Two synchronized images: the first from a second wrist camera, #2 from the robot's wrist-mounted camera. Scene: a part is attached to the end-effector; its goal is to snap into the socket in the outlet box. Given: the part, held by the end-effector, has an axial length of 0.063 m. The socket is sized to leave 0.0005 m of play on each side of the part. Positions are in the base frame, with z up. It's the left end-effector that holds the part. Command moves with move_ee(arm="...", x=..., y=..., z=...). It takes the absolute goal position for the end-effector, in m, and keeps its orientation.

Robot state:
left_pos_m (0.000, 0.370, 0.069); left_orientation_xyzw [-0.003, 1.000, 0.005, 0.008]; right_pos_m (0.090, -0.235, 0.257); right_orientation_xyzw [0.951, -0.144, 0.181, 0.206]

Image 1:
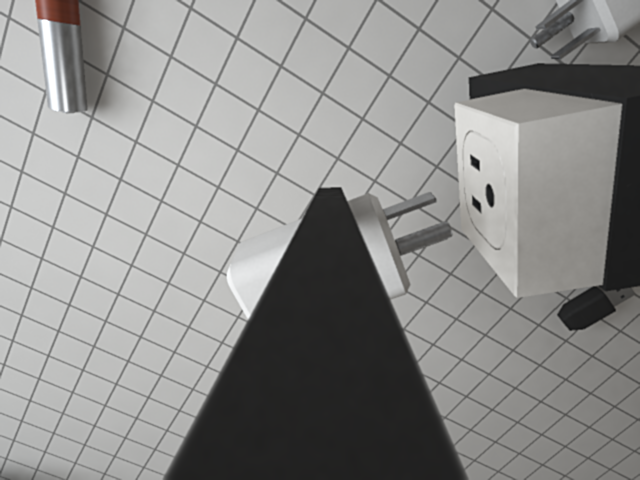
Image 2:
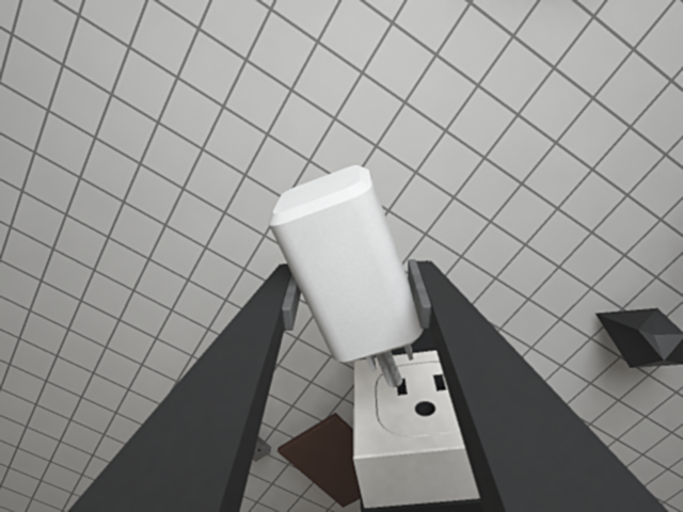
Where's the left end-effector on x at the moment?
0.000
